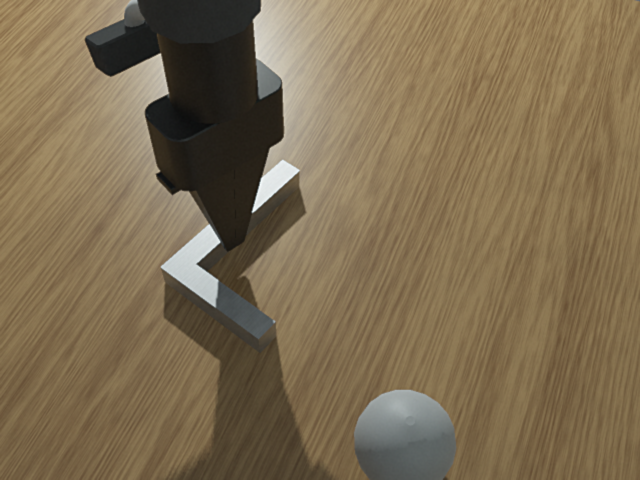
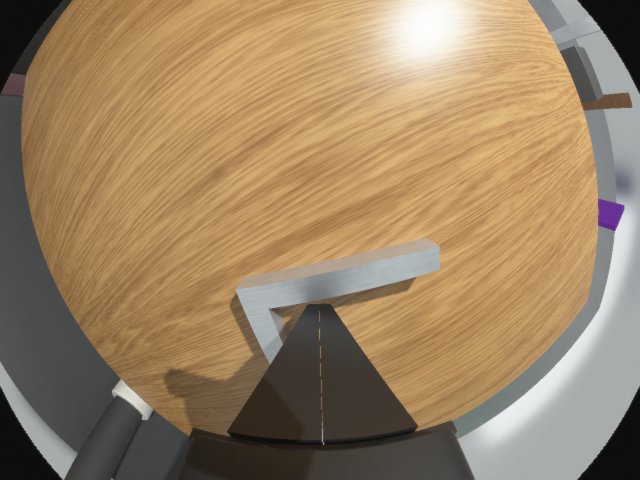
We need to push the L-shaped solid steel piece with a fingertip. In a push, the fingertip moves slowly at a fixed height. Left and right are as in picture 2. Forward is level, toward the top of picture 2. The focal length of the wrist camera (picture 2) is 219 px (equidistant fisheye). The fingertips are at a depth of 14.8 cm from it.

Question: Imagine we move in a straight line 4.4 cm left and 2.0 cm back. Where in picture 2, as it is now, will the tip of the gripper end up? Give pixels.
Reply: (260, 326)

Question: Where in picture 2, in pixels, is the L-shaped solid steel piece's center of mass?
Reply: (313, 303)

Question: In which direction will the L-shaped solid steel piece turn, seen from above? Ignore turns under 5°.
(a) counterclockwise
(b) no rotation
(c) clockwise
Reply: b
